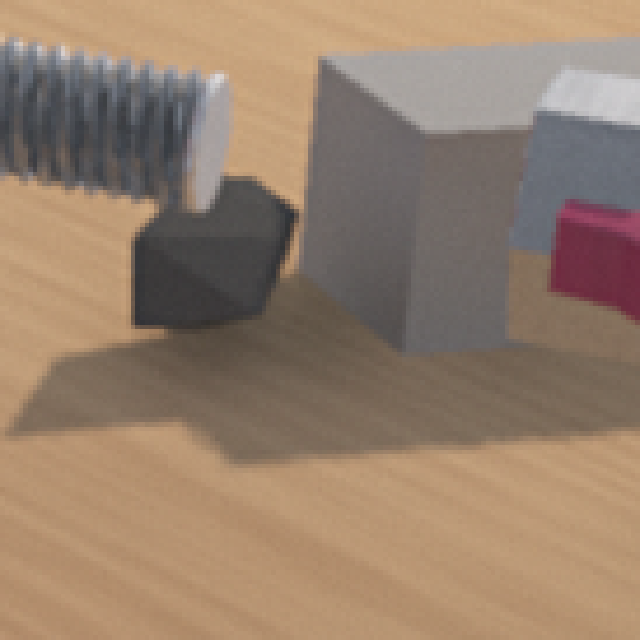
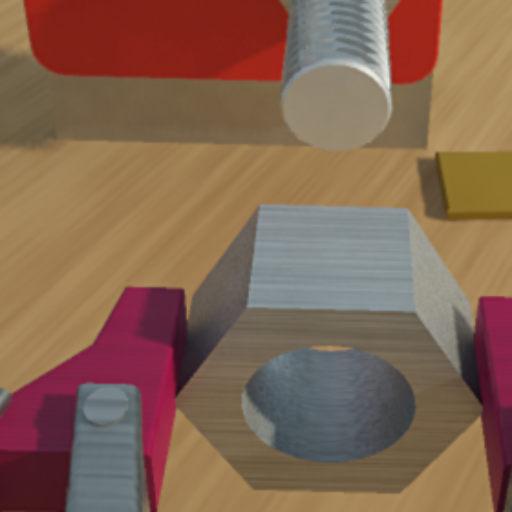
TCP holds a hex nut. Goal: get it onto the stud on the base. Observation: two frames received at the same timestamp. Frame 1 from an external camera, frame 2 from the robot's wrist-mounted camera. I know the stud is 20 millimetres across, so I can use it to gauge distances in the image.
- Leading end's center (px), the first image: (534, 202)
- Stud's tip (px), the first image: (213, 145)
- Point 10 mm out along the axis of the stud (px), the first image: (286, 158)
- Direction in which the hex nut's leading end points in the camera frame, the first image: [-0.91, -0.16, 0.37]
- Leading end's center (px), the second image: (331, 297)
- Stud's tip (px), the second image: (335, 108)
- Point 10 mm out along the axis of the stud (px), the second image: (335, 144)
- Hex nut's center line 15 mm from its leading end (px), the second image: (329, 392)
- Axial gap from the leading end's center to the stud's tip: 42.9 mm
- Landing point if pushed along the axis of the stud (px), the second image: (336, 108)
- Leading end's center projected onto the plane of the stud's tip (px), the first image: (213, 144)
